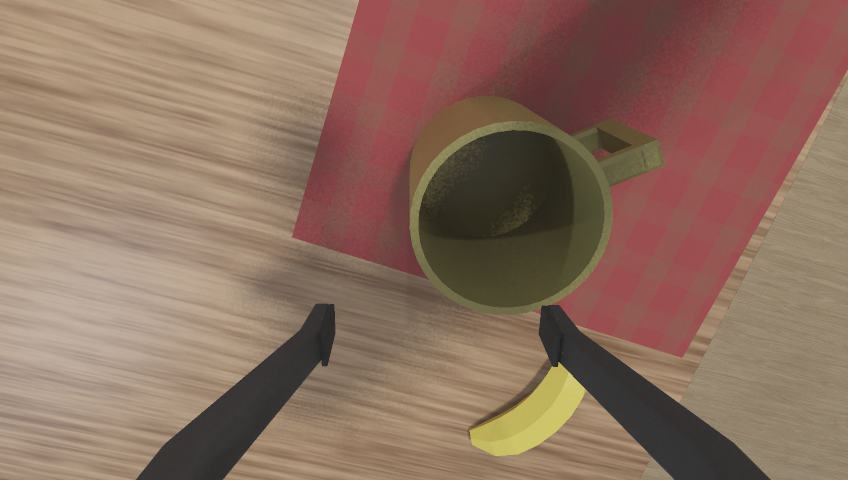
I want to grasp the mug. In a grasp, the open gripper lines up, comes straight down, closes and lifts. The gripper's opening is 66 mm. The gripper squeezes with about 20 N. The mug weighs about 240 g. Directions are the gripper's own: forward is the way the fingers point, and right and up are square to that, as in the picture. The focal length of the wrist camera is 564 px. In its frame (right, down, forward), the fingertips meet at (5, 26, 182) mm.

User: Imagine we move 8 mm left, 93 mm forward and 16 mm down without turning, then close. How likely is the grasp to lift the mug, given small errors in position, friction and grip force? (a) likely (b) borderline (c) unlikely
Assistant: b
